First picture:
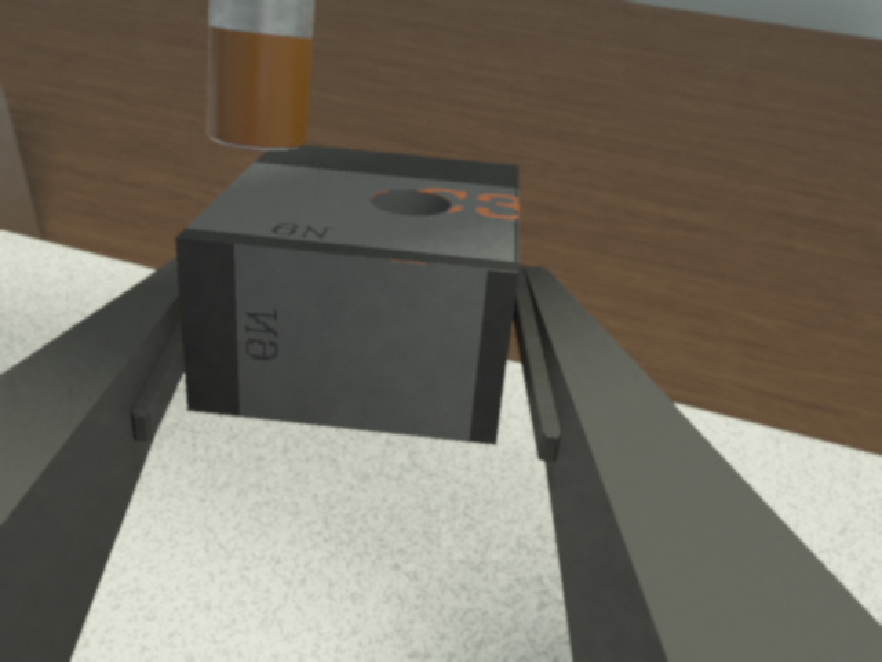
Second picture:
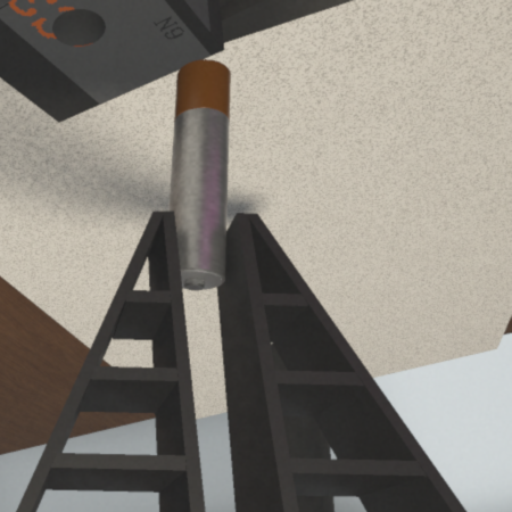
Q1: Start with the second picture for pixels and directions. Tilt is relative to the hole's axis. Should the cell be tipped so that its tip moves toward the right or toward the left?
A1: Its tip should move toward the left.
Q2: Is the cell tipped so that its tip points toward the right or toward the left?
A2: Its tip points toward the right.
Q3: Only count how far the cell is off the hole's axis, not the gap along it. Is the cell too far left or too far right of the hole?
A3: right
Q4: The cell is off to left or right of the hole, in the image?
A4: Right
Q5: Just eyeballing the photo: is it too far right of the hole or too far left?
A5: It's too far right.
